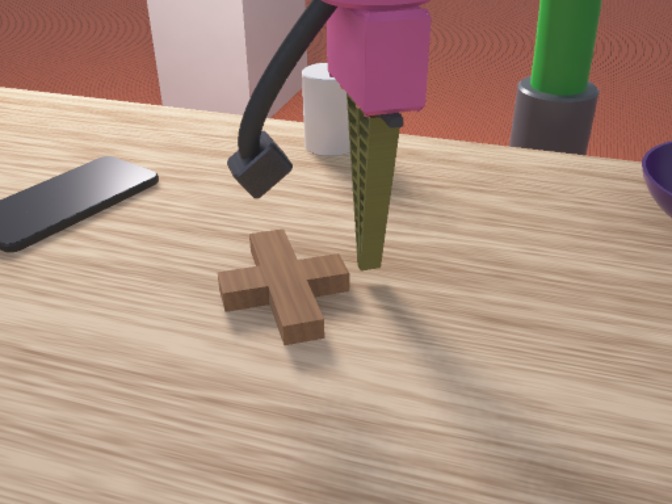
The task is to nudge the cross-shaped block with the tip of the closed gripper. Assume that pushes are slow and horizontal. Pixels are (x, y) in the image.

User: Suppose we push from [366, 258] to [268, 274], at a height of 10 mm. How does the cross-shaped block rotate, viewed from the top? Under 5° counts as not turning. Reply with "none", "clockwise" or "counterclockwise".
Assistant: counterclockwise
